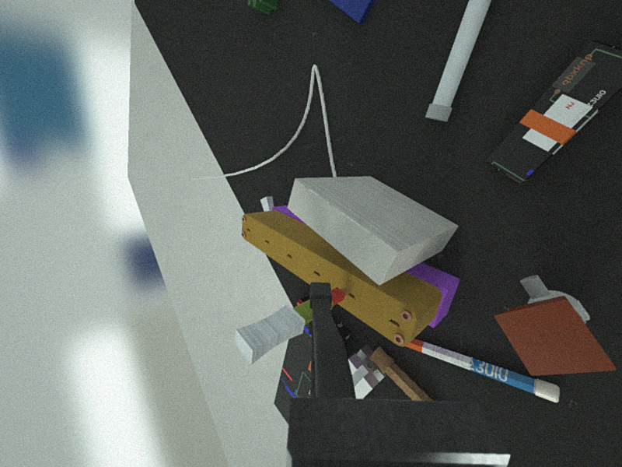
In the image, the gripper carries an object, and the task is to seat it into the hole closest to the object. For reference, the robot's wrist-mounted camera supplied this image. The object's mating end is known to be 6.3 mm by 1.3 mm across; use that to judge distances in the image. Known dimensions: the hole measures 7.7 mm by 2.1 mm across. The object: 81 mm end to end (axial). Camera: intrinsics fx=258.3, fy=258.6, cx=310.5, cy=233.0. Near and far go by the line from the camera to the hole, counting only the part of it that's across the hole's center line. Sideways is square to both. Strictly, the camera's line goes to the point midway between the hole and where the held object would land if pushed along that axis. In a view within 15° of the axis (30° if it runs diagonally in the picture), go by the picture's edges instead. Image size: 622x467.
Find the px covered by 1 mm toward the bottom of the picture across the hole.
1.5

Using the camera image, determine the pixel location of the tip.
[348, 288]

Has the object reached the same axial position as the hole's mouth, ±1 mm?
Yes

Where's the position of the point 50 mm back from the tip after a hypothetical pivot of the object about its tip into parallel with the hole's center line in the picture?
[292, 316]

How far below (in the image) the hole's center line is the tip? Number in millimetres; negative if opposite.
-4

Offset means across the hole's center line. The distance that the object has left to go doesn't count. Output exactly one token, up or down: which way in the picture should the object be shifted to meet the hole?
down

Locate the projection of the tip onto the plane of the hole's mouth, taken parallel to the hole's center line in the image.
[348, 288]

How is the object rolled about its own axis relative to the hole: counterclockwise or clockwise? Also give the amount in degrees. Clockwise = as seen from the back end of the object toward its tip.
Can't tell exactly from this view: somewhere between 34° clockwise and 2° counterclockwise. I'd look again from closer, or from another side.

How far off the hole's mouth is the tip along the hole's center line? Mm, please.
0 mm

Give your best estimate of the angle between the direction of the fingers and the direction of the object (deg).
45°

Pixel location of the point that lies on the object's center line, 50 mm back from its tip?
[293, 319]

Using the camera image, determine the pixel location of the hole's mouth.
[350, 295]

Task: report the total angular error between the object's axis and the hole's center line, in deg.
2°
